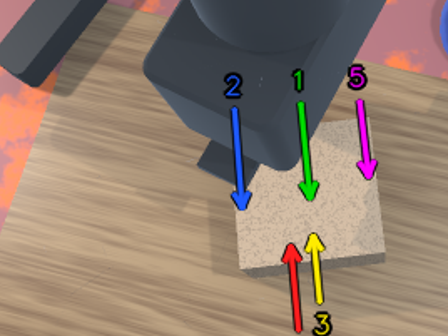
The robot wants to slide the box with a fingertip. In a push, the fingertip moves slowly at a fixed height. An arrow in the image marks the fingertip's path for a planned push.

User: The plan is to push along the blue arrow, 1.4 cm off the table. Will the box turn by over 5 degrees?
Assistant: Yes
